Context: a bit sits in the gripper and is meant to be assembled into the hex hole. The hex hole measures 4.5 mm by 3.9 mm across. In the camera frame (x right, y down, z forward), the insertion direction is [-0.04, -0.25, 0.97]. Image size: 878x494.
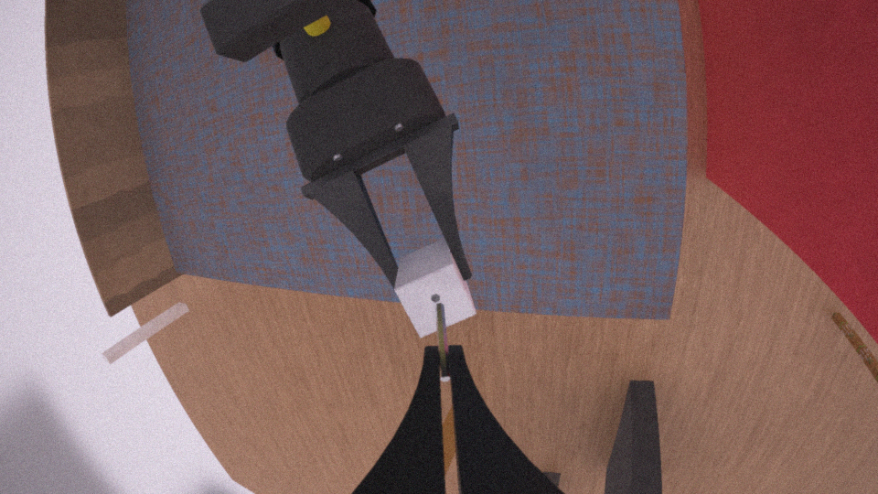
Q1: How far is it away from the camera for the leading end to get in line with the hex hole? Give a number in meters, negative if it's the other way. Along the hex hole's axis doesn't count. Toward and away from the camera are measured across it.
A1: 0.0028
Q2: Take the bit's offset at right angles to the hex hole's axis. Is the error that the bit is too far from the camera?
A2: No
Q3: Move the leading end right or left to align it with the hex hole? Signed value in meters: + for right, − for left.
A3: -0.0014
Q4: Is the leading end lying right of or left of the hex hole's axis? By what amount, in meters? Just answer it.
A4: Right, 0.0014 m
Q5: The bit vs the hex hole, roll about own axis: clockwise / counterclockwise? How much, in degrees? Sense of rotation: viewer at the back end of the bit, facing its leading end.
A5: Hard to tell from this view: probably between 34° clockwise and 3° clockwise. I'd look again from closer, or from another side.
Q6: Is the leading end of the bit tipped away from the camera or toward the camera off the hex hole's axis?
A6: Toward
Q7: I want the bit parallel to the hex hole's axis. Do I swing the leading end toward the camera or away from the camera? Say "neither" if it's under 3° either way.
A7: Away
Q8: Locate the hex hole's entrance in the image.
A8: (435, 298)
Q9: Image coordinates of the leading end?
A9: (439, 305)
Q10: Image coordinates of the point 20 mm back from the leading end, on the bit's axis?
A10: (442, 343)
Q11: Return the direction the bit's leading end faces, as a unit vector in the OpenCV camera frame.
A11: [-0.05, -0.59, 0.80]
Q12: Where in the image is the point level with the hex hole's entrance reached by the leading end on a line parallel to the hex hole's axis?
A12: (438, 292)
